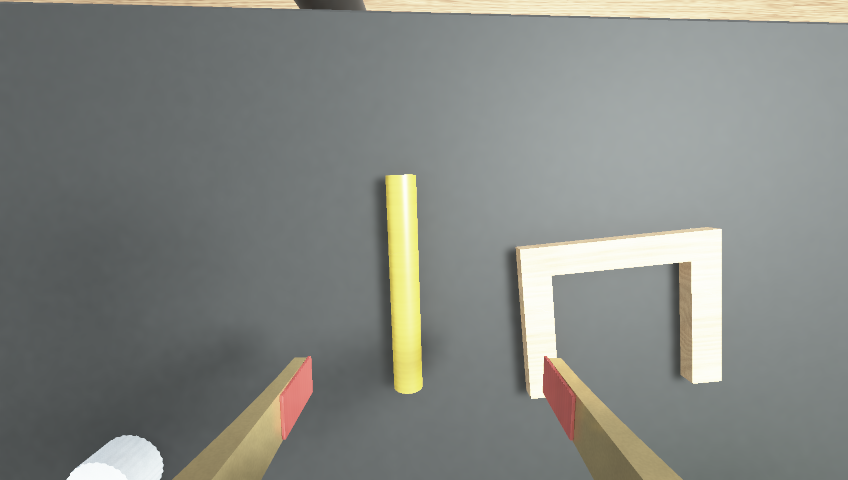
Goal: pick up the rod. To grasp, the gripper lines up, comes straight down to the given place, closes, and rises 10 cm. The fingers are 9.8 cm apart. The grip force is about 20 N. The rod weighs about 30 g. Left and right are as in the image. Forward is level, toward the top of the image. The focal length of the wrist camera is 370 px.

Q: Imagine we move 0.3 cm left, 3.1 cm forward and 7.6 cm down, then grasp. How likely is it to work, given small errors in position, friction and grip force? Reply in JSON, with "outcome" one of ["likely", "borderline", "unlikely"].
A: {"outcome": "likely"}
